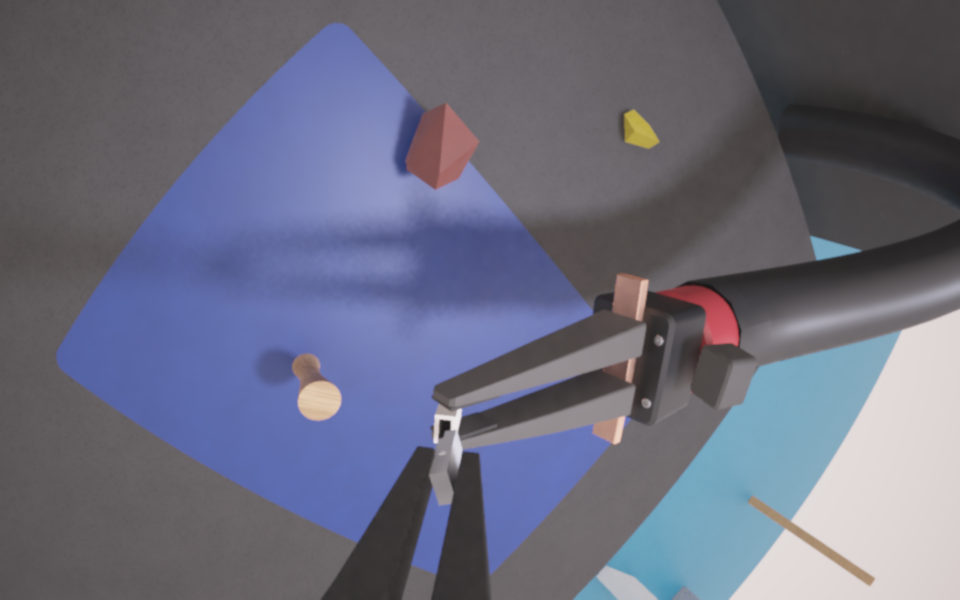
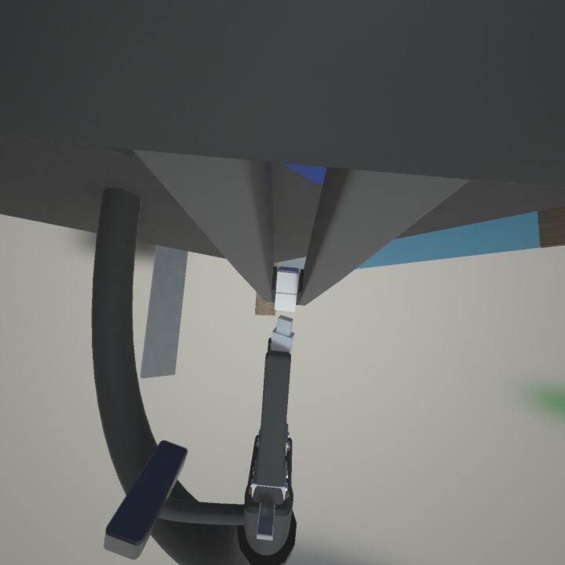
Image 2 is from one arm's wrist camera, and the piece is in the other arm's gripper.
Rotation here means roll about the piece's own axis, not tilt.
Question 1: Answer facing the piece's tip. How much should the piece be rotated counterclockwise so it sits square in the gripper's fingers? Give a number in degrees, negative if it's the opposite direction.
18
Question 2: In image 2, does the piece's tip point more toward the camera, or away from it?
Toward
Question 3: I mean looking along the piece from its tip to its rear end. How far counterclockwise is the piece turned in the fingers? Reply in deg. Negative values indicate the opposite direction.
-18
